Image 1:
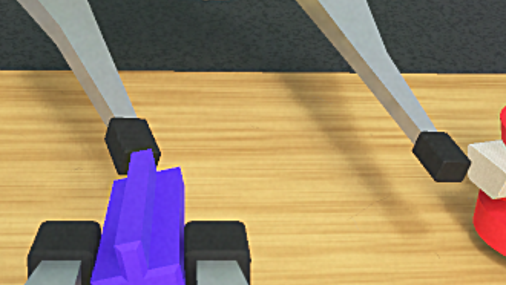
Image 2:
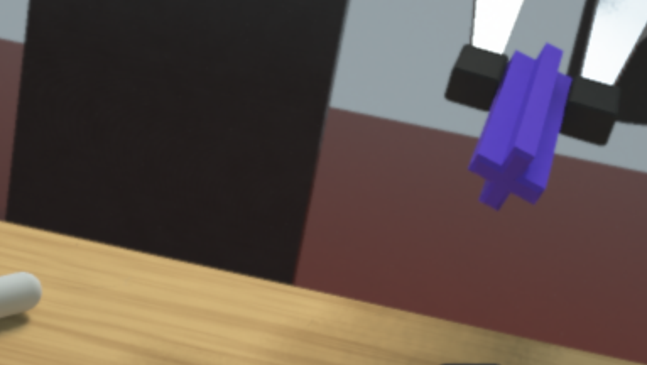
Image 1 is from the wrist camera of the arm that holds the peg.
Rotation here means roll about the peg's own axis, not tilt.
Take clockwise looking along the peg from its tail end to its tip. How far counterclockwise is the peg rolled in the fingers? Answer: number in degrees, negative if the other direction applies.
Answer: 12.5
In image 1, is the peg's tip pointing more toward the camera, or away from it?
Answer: away
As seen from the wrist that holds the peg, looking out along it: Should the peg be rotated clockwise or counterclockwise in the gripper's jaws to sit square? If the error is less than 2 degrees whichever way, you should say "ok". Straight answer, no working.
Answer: clockwise
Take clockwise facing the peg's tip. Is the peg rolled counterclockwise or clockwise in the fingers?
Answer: clockwise
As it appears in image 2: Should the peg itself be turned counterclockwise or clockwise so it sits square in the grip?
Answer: counterclockwise
